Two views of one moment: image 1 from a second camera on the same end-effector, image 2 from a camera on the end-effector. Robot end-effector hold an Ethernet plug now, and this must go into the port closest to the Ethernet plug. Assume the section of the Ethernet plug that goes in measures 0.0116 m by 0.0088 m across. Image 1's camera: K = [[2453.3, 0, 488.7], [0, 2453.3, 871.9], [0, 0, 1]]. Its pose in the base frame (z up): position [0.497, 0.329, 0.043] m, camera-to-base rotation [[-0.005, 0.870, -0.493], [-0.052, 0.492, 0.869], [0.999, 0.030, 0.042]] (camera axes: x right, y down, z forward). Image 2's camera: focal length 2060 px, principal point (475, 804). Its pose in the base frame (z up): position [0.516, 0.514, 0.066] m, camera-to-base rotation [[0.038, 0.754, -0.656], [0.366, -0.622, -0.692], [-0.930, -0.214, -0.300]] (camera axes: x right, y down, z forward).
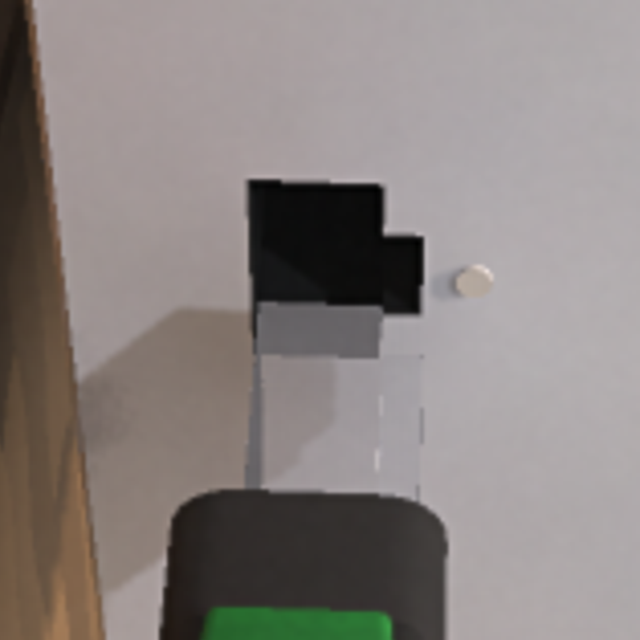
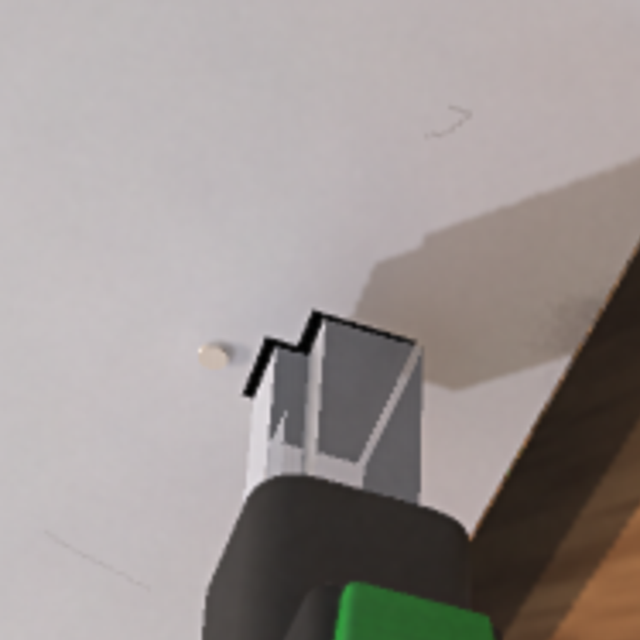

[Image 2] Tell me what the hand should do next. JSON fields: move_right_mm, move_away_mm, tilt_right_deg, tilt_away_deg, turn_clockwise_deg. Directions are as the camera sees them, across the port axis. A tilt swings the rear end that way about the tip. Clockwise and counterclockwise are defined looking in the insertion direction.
{"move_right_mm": -0.6, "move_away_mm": 3.9, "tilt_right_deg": 0, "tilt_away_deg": 0, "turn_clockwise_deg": 0}
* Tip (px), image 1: (321, 382)
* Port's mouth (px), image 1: (316, 272)
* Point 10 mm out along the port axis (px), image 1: (308, 400)
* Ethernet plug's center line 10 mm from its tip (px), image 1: (314, 514)
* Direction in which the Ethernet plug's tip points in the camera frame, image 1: [0.00, -0.81, 0.58]
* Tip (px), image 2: (345, 394)
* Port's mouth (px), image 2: (335, 389)
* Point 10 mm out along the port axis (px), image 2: (329, 496)
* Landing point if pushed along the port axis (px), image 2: (347, 347)
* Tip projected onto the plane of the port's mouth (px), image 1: (324, 326)
